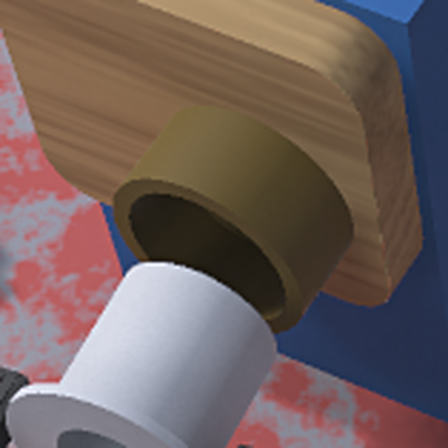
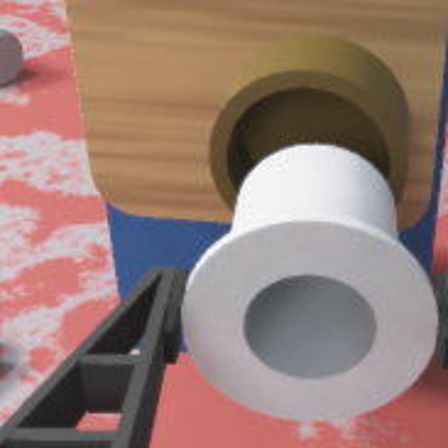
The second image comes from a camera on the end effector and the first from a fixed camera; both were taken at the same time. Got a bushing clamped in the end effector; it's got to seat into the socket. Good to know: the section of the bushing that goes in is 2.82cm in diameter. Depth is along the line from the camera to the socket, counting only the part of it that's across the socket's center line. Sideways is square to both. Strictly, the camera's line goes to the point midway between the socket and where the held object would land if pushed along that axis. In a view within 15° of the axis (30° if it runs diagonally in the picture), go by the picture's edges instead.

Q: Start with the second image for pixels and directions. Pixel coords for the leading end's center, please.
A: x=316, y=215
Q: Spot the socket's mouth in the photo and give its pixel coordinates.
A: x=307, y=165
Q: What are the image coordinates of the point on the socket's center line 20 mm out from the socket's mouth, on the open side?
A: x=293, y=223
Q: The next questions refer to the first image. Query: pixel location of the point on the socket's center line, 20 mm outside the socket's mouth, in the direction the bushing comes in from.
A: x=143, y=346
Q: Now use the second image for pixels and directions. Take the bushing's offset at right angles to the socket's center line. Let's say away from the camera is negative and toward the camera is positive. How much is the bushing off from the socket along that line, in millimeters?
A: -5.0 mm
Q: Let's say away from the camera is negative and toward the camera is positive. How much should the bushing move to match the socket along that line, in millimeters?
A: +5.0 mm
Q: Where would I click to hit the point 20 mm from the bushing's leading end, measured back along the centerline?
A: x=312, y=282
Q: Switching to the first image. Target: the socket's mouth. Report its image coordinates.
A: x=207, y=258
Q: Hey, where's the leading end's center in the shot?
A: x=200, y=319
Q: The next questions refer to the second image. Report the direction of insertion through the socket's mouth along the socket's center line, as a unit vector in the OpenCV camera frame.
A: [0.08, -0.56, 0.82]
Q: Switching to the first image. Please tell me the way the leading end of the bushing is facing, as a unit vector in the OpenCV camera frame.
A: [0.37, -0.81, 0.45]
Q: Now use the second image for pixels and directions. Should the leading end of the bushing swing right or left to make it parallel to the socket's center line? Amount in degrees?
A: 5 degrees right
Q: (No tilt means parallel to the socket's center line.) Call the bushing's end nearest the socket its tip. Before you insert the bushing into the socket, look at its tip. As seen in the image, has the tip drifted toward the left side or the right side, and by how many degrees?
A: The left side, 5 degrees
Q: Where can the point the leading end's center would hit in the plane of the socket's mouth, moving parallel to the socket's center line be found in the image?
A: x=321, y=192
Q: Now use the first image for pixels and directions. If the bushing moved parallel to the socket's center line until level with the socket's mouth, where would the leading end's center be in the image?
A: x=225, y=284
